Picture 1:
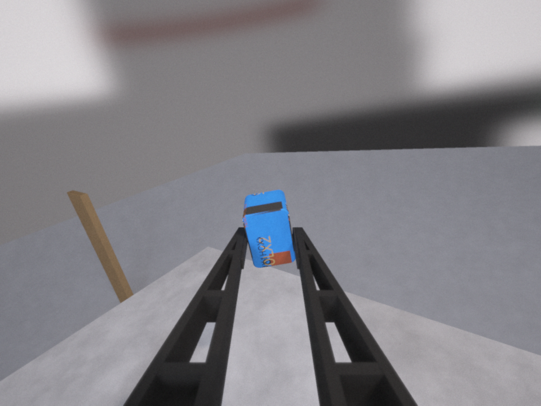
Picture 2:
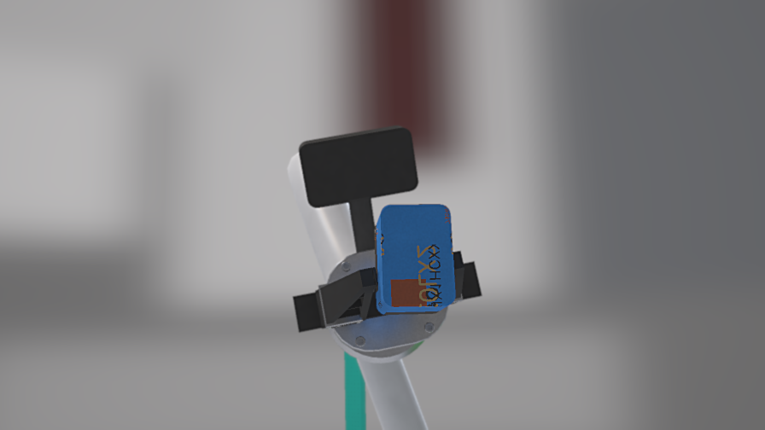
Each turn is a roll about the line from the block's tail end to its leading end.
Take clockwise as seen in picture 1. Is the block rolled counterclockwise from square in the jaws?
Yes

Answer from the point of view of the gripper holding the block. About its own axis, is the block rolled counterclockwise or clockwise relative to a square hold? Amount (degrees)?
Counterclockwise, 9.7 degrees

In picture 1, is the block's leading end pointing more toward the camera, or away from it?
Away

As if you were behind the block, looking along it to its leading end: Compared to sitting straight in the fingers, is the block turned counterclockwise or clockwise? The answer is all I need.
Counterclockwise

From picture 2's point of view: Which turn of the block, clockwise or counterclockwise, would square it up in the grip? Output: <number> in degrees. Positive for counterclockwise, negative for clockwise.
9.7
